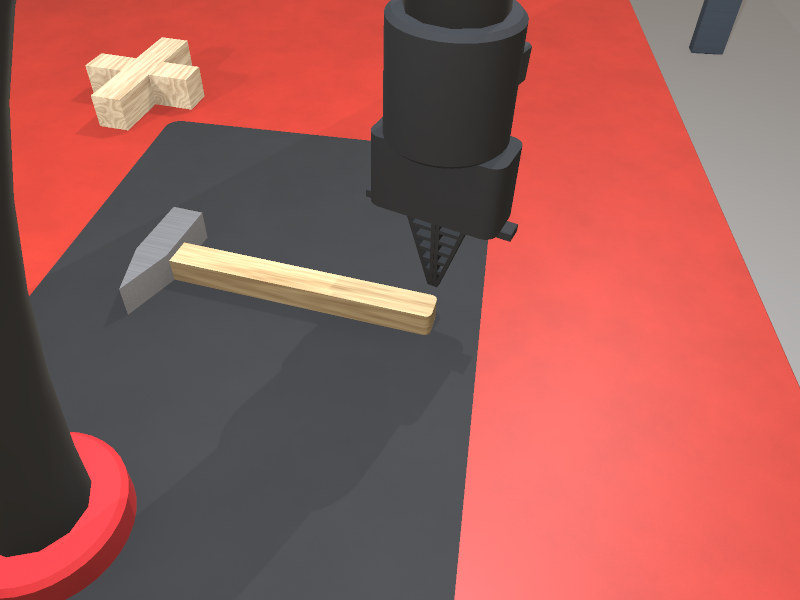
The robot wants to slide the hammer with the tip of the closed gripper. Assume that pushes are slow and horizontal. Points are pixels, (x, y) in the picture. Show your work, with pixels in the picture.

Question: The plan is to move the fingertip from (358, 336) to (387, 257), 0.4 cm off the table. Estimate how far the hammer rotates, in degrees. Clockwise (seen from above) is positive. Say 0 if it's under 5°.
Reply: Center of mass: (181, 255)
Looking along the push, its line passes 14.1 cm right of the center of mass.
Pushing on the right turns it counterclockwise.
Answer: -26
